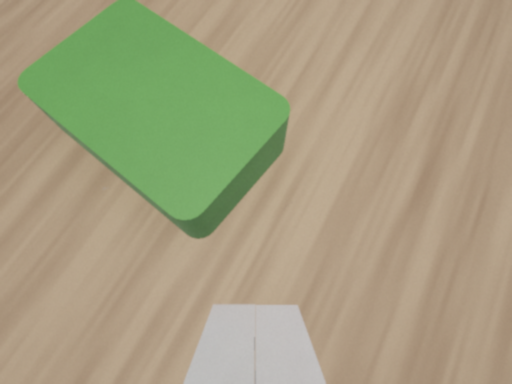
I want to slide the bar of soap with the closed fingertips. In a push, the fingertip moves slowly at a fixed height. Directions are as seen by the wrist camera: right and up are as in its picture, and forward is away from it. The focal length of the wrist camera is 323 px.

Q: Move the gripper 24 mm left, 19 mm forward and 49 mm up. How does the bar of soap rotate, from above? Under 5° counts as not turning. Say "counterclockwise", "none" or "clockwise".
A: none

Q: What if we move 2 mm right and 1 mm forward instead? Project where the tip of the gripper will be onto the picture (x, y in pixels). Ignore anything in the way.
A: [261, 335]
